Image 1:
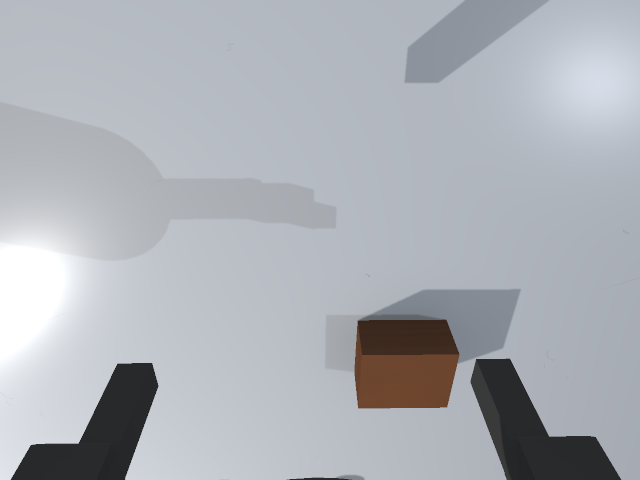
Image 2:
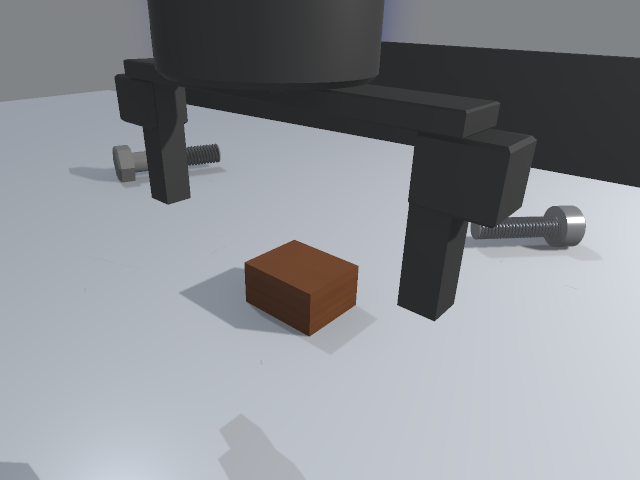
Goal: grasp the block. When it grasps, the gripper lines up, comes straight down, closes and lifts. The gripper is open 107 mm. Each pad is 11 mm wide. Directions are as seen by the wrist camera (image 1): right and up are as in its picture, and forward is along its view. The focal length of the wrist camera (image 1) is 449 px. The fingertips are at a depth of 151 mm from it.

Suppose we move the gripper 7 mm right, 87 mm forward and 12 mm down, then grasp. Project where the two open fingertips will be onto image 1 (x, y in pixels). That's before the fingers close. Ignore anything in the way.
[228, 348] and [430, 345]

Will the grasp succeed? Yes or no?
No
